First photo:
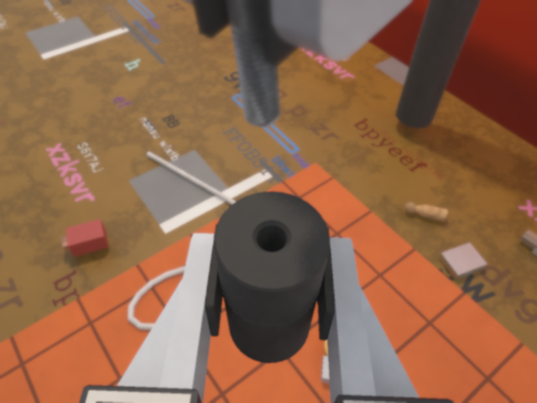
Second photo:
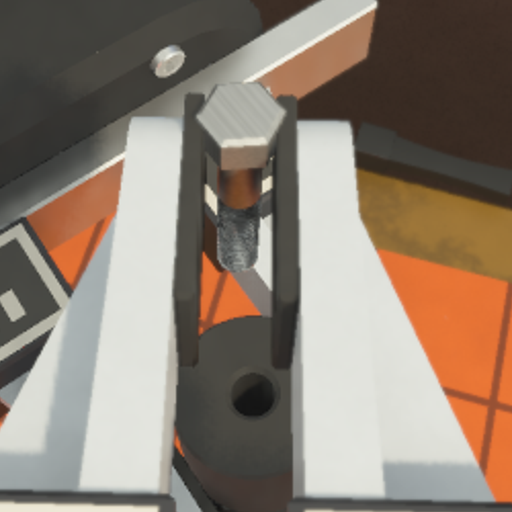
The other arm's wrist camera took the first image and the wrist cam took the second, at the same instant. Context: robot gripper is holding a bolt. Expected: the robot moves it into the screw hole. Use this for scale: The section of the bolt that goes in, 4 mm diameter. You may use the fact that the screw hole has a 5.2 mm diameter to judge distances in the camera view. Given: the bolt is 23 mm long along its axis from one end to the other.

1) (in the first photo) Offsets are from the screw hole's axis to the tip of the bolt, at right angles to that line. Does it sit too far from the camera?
No.

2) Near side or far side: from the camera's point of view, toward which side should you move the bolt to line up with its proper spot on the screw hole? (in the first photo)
Far side

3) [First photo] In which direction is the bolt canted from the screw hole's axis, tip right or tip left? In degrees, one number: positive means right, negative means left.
5

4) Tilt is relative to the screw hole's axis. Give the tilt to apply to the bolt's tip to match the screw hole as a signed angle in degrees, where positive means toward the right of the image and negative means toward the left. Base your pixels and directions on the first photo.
-5°
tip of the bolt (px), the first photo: [262, 114]
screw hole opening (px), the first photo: [271, 236]
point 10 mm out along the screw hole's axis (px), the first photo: [272, 201]
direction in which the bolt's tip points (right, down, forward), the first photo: [0.08, 0.58, 0.81]
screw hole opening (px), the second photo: [252, 392]
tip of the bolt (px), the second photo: [237, 255]
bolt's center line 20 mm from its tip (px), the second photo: [240, 132]
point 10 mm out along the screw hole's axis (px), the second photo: [248, 360]
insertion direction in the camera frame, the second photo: [0.05, 0.60, 0.80]
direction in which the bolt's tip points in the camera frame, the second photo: [-0.01, 0.63, 0.77]
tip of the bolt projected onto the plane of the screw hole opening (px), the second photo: [250, 369]
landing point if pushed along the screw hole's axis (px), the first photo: [262, 249]
